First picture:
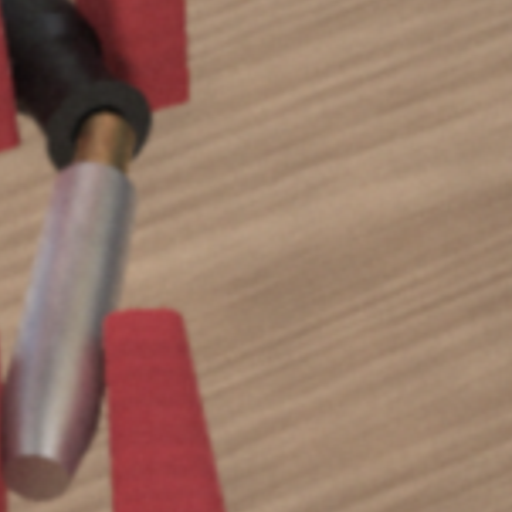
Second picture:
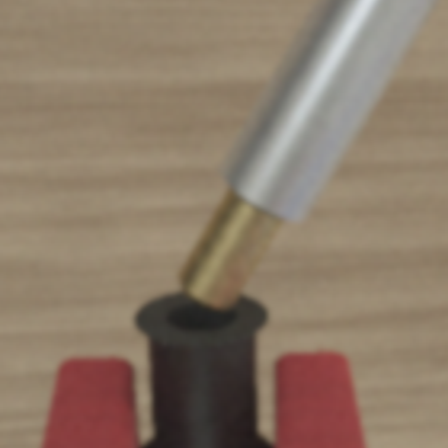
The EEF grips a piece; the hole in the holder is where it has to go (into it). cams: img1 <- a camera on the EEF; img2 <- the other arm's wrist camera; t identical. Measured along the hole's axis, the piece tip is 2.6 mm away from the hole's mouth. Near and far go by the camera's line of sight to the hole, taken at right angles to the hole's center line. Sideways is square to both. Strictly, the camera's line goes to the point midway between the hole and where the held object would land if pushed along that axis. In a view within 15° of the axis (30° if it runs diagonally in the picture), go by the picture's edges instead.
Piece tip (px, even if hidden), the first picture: x=108, y=132
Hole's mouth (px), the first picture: x=99, y=131
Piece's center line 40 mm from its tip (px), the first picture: x=51, y=406
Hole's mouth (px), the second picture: x=201, y=317
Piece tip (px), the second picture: x=200, y=297
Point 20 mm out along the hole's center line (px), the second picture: x=193, y=98
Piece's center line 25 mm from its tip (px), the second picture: x=347, y=50
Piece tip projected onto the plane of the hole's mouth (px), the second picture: x=201, y=324
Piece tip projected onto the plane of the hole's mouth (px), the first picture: x=98, y=119

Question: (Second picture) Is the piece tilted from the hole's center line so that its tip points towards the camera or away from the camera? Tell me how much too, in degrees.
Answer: Towards, 1 degree

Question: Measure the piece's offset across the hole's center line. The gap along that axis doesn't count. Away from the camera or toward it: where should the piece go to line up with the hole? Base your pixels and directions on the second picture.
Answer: Away from it

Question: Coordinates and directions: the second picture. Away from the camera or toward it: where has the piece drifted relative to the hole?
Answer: Toward it

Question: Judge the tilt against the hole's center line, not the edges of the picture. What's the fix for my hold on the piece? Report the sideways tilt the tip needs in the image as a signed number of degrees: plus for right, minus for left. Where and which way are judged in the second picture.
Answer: 30°

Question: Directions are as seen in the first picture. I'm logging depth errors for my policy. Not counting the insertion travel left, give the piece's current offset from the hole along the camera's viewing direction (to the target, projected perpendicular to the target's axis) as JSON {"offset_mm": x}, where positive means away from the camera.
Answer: {"offset_mm": -1}

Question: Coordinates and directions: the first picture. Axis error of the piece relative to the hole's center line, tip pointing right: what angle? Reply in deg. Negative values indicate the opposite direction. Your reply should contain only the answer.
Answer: 27

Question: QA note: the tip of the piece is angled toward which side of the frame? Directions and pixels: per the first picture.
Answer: Right
